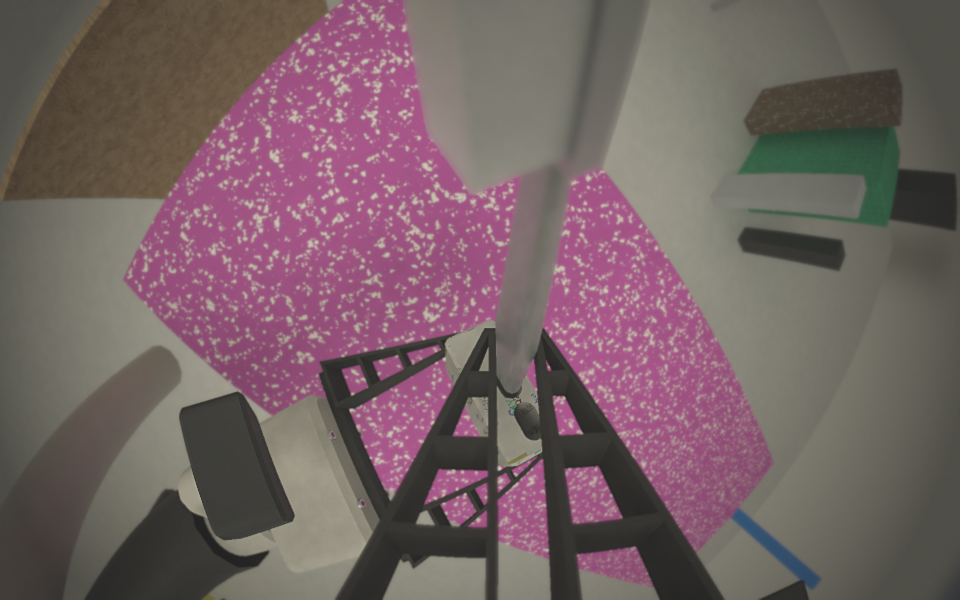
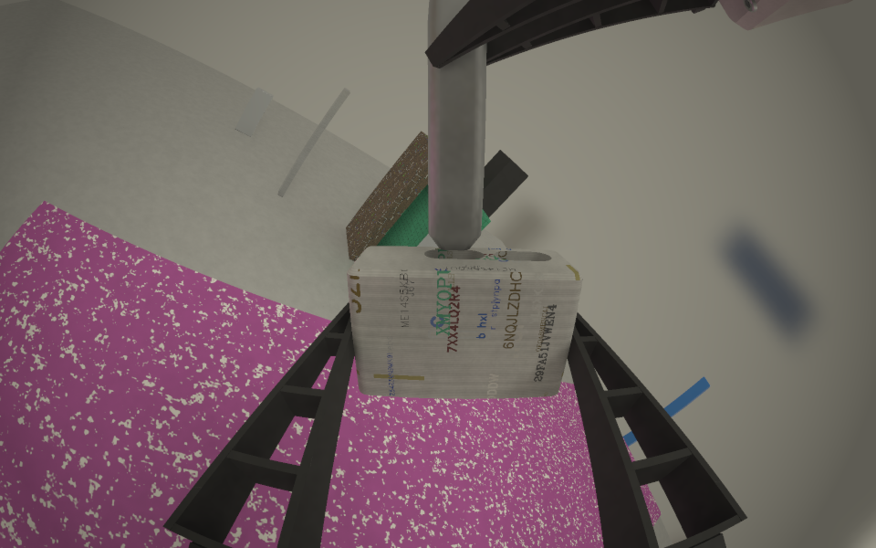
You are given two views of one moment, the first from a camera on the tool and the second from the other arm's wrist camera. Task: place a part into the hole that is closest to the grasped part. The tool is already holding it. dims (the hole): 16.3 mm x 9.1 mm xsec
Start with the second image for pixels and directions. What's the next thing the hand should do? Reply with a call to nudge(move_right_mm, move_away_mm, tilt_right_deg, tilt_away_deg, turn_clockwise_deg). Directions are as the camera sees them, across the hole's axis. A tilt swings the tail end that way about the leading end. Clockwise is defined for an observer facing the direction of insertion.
nudge(0.0, 0.1, 0, 7, 0)
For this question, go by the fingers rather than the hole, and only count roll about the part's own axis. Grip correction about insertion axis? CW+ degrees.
+28°
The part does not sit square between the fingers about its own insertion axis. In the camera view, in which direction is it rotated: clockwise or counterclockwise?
Counterclockwise
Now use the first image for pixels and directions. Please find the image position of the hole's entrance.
(506, 379)
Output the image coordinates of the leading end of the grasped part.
(506, 378)
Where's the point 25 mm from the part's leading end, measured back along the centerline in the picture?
(510, 363)
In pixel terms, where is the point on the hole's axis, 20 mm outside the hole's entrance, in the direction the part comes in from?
(515, 365)
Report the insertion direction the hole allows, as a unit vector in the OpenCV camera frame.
[-0.07, 0.45, 0.89]
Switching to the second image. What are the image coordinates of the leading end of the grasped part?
(454, 247)
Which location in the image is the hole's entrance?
(454, 254)
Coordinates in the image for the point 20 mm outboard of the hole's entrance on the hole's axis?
(456, 179)
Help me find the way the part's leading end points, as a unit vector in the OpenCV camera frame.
[0.00, 0.90, 0.44]
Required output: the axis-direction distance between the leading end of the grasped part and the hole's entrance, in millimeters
1.9
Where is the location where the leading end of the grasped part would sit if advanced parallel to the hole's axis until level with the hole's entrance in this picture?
(454, 254)
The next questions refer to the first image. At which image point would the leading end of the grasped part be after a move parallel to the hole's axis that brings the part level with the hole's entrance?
(506, 379)
